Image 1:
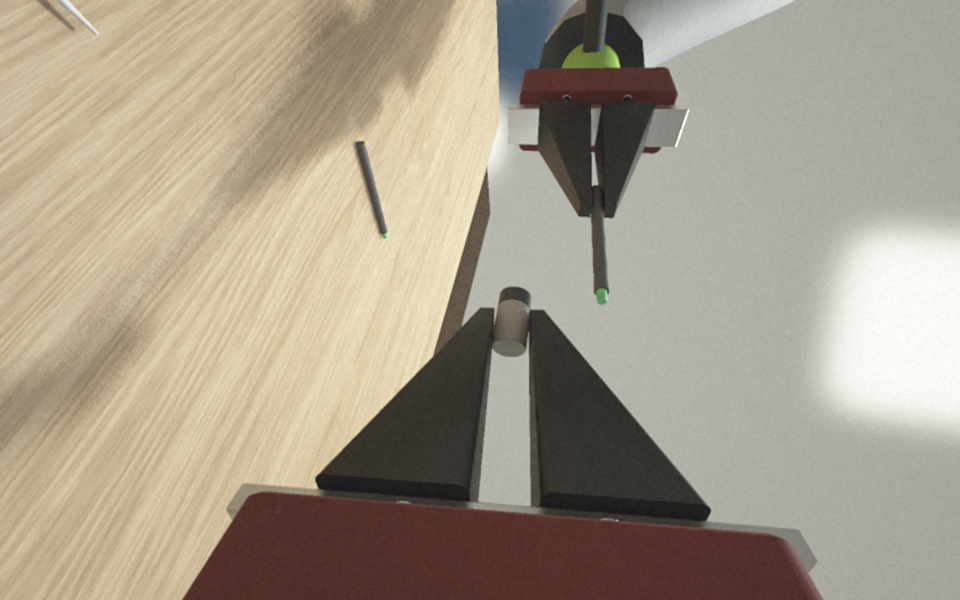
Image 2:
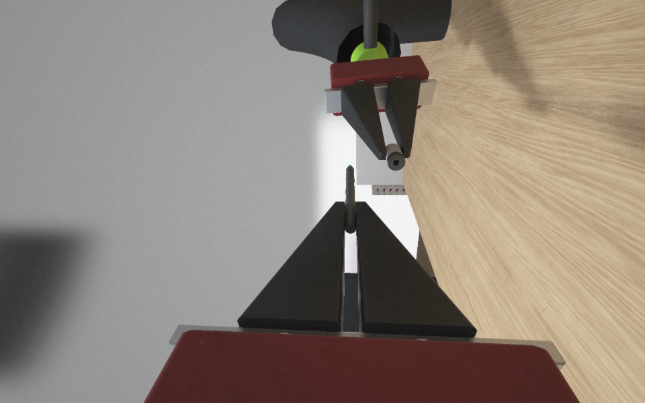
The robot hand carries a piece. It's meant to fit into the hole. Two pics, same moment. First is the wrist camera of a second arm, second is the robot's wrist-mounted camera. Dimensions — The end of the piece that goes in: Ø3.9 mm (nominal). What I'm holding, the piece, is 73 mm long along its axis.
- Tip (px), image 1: (602, 301)
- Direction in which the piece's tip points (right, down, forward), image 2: [0.09, -0.53, 0.84]
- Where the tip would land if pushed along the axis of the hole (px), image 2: (350, 165)
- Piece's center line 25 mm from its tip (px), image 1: (599, 256)
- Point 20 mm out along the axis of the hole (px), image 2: (401, 175)
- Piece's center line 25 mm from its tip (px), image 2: (350, 183)
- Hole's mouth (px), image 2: (396, 162)
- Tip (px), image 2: (350, 167)
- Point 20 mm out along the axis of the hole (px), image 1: (519, 260)
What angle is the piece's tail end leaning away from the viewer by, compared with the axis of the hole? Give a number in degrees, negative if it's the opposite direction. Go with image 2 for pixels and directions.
0
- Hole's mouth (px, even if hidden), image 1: (515, 296)
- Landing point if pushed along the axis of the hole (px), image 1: (602, 305)
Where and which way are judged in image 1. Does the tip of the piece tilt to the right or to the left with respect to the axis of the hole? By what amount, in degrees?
0°
